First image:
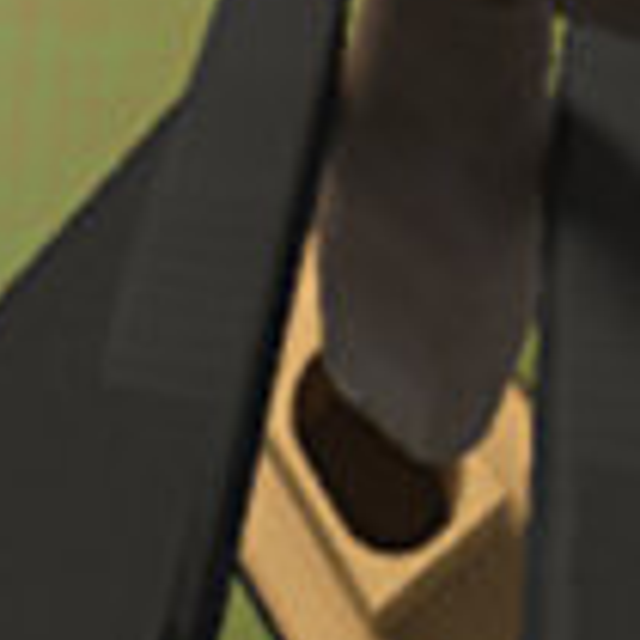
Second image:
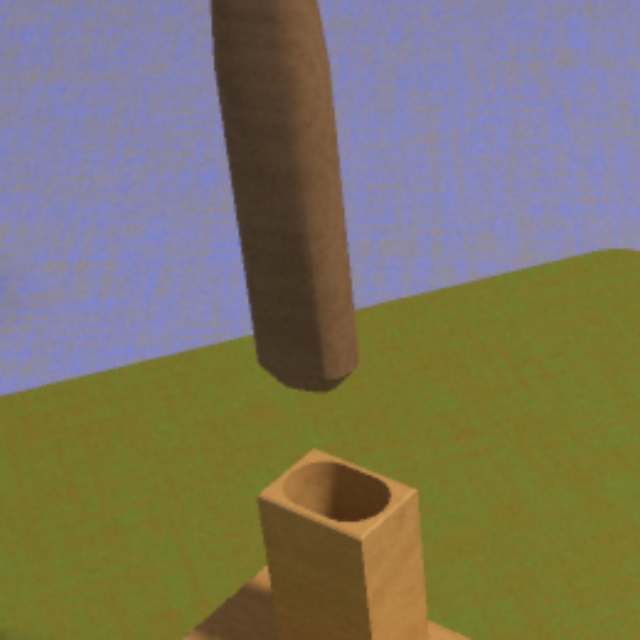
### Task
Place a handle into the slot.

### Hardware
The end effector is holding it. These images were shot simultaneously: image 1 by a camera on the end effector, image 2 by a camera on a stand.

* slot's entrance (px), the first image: [376, 441]
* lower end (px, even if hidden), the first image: [408, 374]
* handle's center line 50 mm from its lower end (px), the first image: [427, 237]
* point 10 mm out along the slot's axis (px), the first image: [377, 425]
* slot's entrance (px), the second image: [336, 491]
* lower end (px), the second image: [310, 379]
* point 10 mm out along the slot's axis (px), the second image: [331, 443]
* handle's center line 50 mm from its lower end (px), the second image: [273, 78]
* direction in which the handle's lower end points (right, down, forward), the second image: [0.05, 0.75, 0.66]
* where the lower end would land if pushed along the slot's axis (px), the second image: [325, 501]
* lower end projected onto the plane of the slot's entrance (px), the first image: [402, 418]
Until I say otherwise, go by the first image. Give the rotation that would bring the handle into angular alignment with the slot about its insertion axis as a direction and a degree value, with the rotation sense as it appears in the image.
clockwise 16 deg
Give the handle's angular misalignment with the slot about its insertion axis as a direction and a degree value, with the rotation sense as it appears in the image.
anticlockwise 16 deg
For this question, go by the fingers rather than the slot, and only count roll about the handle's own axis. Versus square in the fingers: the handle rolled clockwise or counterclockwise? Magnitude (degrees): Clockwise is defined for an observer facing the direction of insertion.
clockwise, 30 degrees
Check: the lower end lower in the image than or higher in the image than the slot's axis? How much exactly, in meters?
higher, 0.002 m
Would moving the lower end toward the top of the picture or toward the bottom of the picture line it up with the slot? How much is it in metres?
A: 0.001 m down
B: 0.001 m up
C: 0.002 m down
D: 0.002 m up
C
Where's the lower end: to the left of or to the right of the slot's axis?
right
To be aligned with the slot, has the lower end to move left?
yes
